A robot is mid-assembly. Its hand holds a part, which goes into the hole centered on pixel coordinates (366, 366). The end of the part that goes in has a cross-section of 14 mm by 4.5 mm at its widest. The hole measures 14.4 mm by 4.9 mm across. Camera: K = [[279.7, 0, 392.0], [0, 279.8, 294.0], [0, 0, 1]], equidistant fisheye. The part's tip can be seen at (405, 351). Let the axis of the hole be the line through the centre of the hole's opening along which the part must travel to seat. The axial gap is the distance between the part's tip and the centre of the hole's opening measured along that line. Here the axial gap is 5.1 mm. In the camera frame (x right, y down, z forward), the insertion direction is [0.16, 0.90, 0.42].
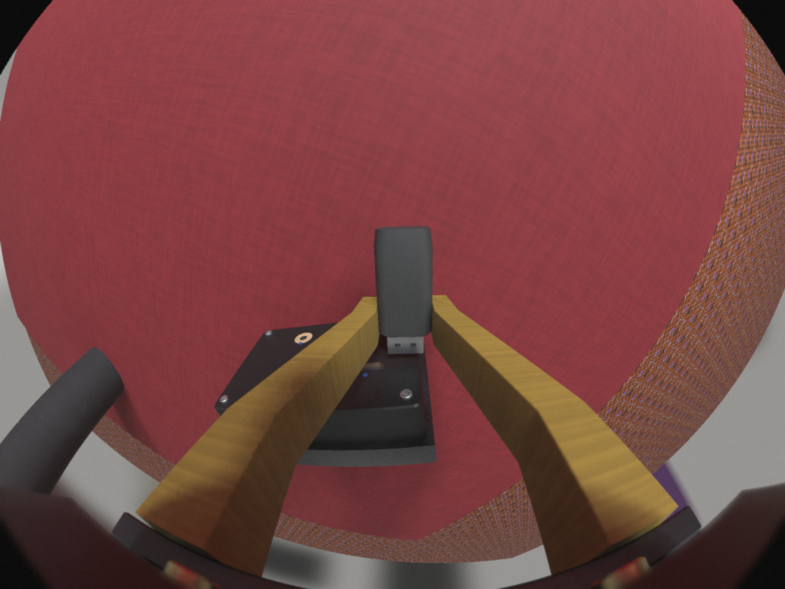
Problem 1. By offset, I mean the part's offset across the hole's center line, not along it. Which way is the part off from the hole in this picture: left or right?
right

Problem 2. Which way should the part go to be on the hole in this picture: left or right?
left

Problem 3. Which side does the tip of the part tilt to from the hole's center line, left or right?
left

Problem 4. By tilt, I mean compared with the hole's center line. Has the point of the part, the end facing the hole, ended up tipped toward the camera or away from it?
Toward the camera

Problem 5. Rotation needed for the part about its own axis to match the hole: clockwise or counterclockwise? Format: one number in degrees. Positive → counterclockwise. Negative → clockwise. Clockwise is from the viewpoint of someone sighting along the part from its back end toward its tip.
-0.2
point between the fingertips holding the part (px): (404, 311)
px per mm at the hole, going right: 2.4
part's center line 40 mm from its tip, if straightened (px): (389, 256)
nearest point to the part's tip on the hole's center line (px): (364, 357)
